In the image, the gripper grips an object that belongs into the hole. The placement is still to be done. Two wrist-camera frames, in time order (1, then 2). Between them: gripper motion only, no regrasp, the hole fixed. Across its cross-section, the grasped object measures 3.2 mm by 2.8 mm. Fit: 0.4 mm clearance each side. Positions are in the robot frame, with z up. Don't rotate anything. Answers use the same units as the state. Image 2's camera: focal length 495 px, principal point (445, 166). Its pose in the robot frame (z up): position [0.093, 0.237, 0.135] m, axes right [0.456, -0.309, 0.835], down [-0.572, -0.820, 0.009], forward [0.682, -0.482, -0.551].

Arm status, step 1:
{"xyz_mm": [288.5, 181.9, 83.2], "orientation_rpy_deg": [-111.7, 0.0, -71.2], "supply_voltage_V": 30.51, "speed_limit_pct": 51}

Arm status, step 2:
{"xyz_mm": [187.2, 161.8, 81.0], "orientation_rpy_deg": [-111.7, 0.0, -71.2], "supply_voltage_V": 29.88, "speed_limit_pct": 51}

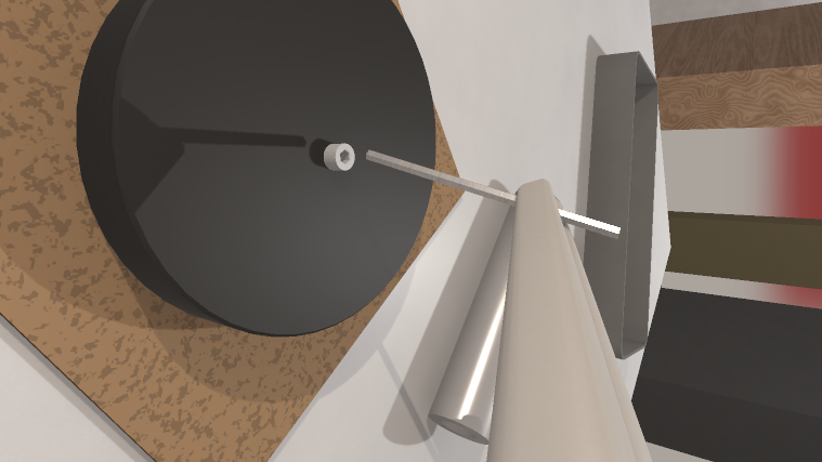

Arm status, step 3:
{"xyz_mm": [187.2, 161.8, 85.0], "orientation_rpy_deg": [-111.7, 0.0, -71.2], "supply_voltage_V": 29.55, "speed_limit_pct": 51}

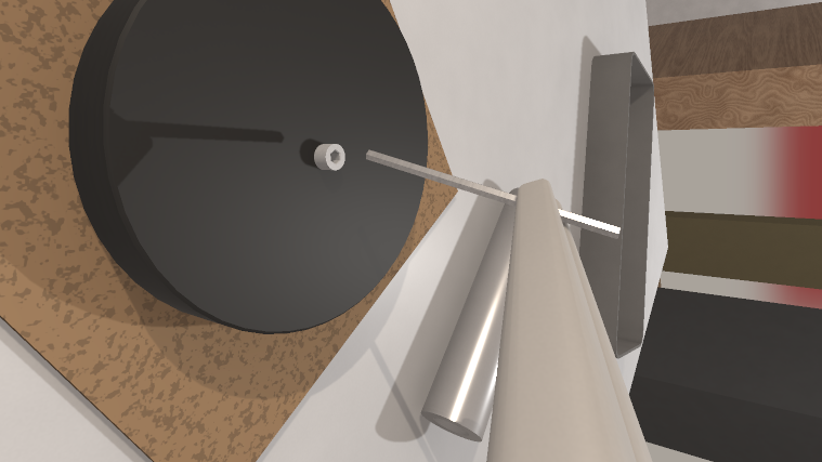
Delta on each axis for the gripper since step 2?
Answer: [0.0, 0.0, 4.0]
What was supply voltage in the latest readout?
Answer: 29.55 V
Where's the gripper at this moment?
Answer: [187.2, 161.8, 85.0]
